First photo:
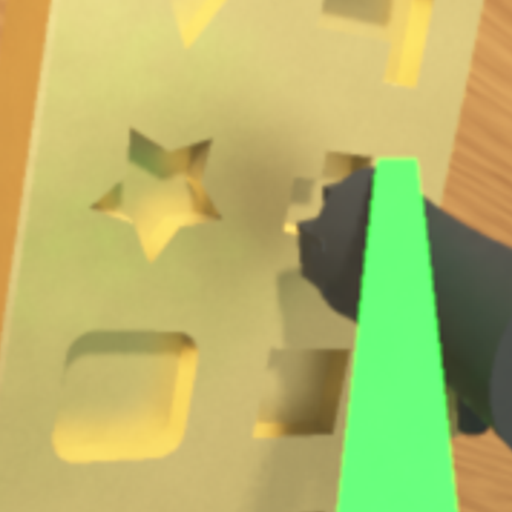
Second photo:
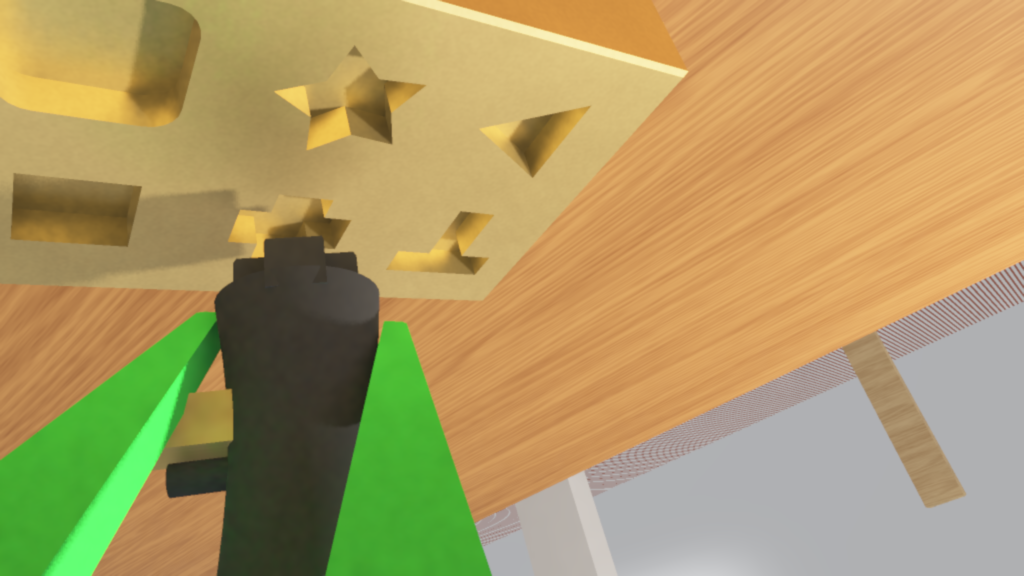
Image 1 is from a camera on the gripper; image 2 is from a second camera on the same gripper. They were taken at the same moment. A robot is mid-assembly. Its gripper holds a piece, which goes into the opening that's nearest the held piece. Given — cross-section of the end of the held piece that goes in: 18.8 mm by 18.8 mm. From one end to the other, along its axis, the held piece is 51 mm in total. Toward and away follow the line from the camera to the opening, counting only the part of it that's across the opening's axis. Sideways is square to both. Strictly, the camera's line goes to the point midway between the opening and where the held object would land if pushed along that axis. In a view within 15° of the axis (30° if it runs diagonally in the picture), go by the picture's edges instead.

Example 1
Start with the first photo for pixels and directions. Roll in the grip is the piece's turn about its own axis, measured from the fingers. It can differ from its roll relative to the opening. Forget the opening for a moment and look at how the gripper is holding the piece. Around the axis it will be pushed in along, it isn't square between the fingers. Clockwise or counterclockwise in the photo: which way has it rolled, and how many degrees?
clockwise, 4 degrees
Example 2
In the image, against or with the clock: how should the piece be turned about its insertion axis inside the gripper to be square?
against the clock
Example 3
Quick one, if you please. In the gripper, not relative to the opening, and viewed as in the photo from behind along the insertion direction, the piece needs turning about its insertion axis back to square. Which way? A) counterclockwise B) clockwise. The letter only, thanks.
A
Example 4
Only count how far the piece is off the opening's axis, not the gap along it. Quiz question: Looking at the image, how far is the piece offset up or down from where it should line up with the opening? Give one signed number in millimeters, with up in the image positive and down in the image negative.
-3 mm
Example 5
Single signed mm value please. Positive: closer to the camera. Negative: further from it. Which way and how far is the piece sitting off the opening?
4
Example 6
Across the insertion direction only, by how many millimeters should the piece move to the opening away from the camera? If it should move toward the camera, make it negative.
+4 mm
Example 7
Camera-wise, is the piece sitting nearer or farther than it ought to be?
nearer
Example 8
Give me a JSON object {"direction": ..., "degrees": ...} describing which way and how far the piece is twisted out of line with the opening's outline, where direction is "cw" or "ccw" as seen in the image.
{"direction": "ccw", "degrees": 20}
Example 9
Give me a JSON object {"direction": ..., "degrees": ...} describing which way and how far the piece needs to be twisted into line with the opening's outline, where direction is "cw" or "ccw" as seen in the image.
{"direction": "cw", "degrees": 20}
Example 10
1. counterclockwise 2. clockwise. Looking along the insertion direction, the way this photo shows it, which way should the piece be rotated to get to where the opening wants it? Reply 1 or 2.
2
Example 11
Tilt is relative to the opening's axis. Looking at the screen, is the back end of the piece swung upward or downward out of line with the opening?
downward
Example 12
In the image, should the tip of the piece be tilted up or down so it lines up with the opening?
down
